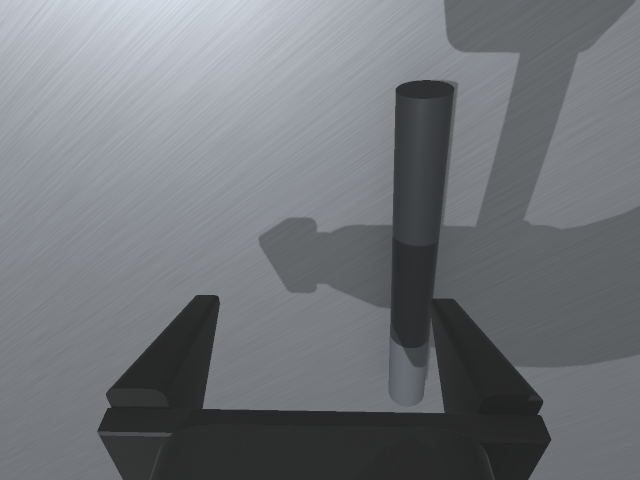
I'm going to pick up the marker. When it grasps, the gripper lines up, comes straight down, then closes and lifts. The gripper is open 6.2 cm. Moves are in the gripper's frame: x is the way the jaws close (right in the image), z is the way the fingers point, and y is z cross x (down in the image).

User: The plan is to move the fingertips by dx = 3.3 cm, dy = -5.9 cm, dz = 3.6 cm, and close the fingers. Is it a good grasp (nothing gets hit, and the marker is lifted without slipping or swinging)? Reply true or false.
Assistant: false

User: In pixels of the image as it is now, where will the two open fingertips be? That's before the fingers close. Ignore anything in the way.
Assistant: (336, 60) and (558, 62)

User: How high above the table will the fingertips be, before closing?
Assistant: 0.3 cm
